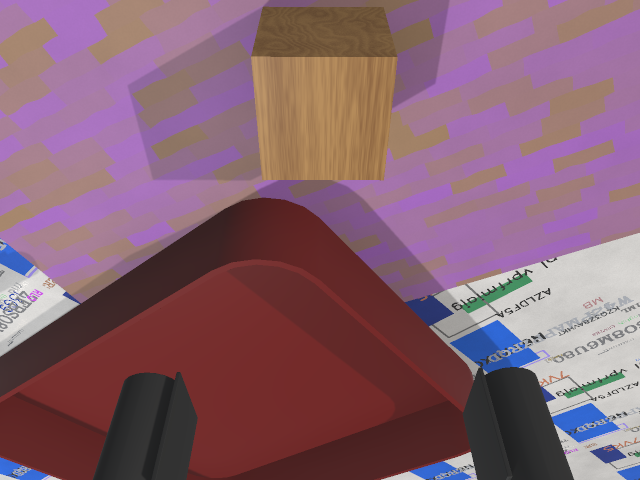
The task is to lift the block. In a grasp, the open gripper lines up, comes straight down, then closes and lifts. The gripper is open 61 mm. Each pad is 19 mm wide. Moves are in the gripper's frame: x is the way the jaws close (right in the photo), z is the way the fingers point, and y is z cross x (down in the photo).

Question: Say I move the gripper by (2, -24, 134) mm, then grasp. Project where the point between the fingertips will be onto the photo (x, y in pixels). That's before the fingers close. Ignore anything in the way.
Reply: (327, 41)

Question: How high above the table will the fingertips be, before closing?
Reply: 29 mm

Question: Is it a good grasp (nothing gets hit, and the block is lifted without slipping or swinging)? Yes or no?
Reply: Yes

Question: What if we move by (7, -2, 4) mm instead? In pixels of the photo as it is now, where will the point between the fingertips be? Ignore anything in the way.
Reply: (359, 372)
